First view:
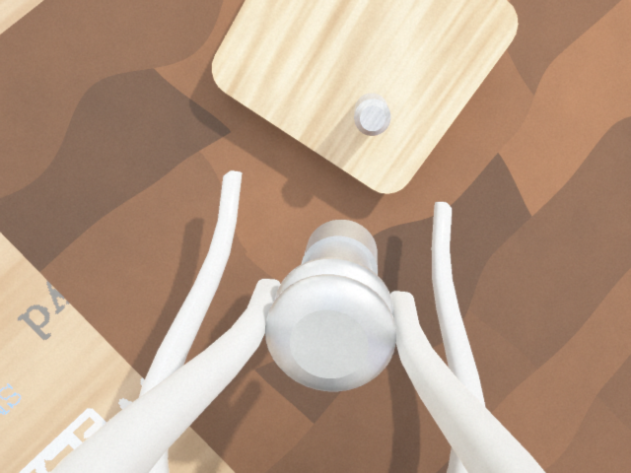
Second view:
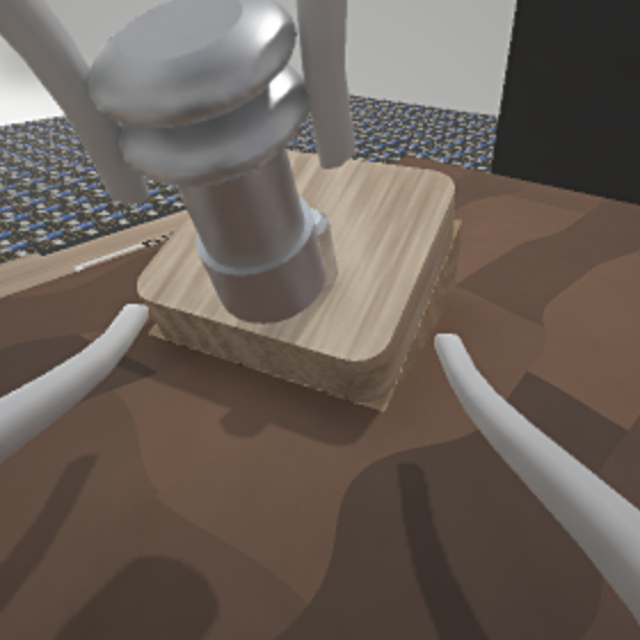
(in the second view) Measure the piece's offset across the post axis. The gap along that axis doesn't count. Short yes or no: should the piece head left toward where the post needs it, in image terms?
No

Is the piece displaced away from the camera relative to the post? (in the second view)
No

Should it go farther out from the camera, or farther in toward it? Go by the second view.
Farther out from the camera, 40.4 mm.

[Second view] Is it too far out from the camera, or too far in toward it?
Too far in toward the camera, 40.4 mm.
